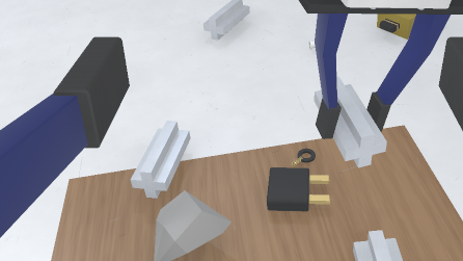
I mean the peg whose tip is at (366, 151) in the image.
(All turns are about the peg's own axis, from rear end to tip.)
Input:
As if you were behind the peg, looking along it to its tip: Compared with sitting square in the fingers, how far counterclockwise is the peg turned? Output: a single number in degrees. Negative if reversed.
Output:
-11
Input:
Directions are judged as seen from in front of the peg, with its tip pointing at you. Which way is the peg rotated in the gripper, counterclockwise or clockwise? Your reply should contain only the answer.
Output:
Counterclockwise
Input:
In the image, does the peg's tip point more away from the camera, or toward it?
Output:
Toward
